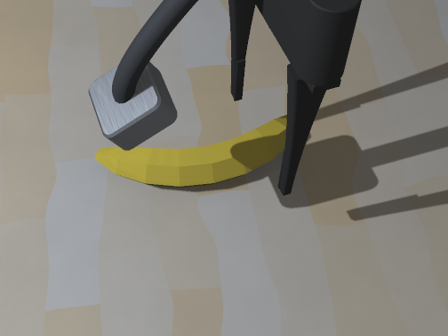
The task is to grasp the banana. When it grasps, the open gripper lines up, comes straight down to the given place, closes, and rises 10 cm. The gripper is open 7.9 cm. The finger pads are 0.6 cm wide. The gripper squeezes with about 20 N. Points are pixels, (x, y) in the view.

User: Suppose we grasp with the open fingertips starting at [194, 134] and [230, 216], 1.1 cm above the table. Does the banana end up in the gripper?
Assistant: Yes.
